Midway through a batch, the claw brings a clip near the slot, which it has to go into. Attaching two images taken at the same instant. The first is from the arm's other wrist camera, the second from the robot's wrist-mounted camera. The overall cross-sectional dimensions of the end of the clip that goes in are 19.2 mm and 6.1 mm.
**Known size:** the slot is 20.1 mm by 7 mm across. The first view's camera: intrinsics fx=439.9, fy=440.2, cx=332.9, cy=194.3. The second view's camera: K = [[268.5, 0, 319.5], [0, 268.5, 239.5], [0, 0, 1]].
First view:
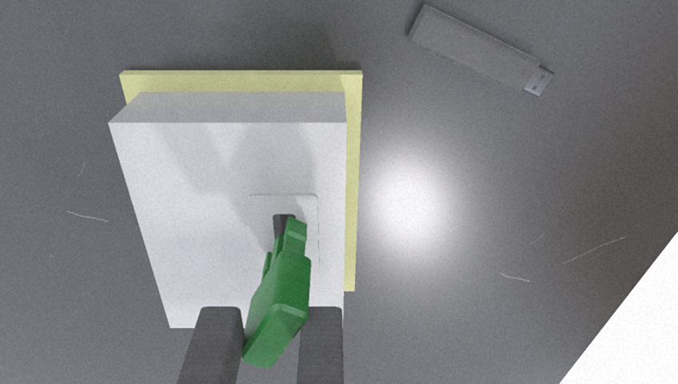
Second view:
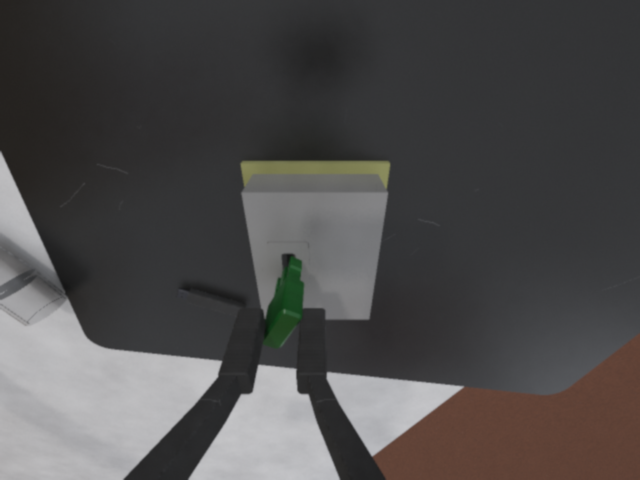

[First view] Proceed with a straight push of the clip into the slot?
No. Turn the clip 29 degrees counterclockwise, as seen from its tail end. Then push it straight in.
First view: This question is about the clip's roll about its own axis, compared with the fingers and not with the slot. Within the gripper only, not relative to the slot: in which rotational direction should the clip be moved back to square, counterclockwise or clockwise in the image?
Counterclockwise
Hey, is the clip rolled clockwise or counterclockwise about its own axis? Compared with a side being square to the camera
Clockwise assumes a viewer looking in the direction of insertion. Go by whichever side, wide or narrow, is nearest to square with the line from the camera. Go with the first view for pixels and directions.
clockwise
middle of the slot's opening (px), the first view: [286, 240]
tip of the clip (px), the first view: [286, 240]
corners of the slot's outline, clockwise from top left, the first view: [272, 214], [295, 214], [298, 264], [276, 264]
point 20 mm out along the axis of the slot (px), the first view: [279, 287]
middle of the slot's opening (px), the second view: [289, 269]
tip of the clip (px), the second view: [289, 270]
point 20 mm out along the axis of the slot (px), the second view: [285, 298]
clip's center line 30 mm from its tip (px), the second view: [282, 317]
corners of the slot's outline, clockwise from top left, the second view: [281, 253], [295, 253], [297, 284], [284, 284]
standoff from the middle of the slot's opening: 0 mm
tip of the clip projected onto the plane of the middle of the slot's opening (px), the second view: [289, 270]
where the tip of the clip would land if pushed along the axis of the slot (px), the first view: [286, 239]
